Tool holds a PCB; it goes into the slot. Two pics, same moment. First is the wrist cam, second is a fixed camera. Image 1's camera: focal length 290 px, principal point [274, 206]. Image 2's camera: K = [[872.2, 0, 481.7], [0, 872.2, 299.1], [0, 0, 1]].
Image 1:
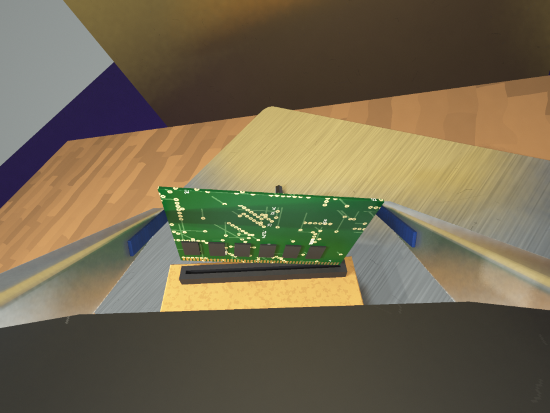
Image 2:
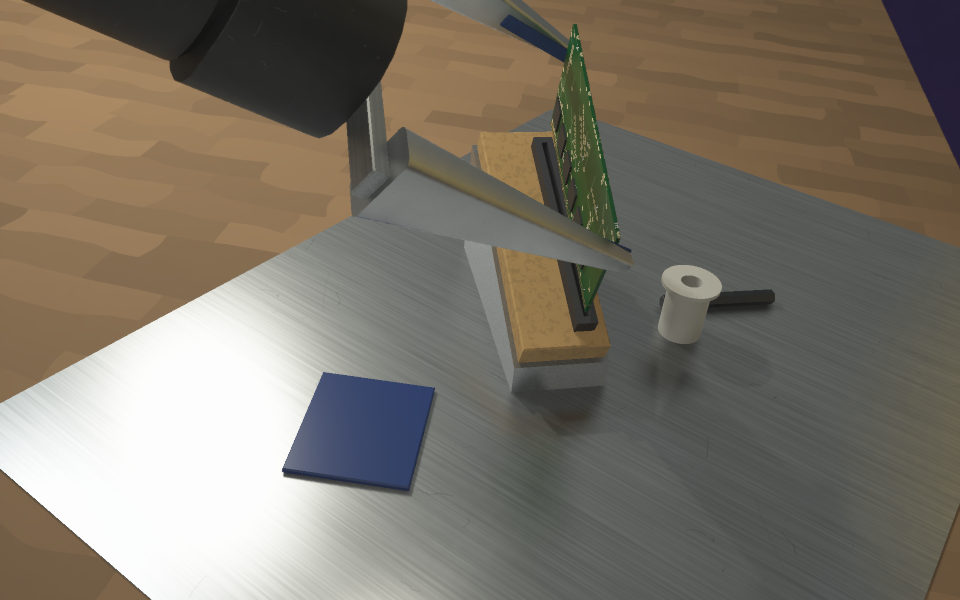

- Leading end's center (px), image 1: [262, 261]
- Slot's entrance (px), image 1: [263, 268]
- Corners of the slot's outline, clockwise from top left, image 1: [188, 270], [337, 263], [338, 267], [187, 274]
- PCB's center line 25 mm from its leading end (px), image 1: [266, 242]
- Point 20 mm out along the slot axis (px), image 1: [262, 251]
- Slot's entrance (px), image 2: [563, 223]
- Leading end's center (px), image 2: [568, 212]
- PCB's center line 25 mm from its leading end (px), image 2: [577, 183]
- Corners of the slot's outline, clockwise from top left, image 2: [542, 144], [547, 144], [588, 312], [582, 313]
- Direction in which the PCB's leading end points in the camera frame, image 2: [-0.06, 0.41, 0.91]
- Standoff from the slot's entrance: 8 mm
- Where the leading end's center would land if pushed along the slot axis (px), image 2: [564, 223]
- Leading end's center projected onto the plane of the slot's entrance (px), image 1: [263, 268]

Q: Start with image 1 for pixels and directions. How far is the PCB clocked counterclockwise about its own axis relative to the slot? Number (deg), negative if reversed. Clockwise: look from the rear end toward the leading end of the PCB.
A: -0.9

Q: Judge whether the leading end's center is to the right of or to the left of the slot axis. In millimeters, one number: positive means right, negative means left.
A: 0

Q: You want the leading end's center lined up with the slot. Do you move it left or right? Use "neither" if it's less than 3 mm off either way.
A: neither

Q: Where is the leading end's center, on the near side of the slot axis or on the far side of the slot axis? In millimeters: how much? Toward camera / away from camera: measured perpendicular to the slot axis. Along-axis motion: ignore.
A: 0 mm

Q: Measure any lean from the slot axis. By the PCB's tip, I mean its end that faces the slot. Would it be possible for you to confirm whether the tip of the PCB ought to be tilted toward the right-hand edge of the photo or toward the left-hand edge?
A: It ought to be tilted toward the right-hand edge.

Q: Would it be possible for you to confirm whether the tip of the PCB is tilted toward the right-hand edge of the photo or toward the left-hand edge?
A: It is tilted toward the left-hand edge.

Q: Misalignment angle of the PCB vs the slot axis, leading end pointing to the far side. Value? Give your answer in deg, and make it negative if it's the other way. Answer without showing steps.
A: 6.1

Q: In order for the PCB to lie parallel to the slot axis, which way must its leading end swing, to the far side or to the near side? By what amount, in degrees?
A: 6.1° to the near side

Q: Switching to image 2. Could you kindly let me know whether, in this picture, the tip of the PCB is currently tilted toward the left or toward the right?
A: The tip is tilted toward the right.

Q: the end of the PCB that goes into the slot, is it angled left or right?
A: right
